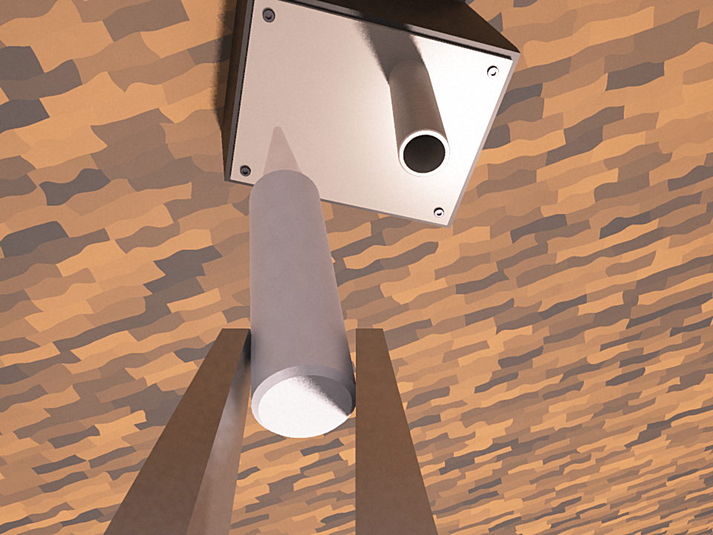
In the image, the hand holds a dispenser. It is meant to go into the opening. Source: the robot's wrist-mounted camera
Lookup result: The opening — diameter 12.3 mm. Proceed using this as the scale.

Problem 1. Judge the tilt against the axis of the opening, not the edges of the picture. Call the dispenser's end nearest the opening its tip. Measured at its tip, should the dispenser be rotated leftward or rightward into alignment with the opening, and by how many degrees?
Rightward, 8°
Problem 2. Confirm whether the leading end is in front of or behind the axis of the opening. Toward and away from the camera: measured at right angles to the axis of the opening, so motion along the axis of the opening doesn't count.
in front
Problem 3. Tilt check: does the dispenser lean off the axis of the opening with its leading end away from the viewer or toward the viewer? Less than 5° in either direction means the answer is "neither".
neither
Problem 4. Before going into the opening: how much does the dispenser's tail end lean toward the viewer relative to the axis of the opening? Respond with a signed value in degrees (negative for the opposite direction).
0
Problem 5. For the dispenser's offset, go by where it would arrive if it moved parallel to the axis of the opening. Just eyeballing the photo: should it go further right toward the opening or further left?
It should go further right.
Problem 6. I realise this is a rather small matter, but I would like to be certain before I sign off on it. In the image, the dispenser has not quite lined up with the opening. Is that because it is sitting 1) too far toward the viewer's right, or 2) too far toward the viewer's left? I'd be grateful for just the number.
2
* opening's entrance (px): (424, 154)
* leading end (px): (277, 130)
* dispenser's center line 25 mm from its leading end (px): (282, 174)
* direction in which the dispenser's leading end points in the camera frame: [-0.15, -0.60, 0.79]
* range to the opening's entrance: 17.5 cm
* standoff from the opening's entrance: 6.4 mm
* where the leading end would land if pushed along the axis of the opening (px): (280, 120)
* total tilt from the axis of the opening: 8°
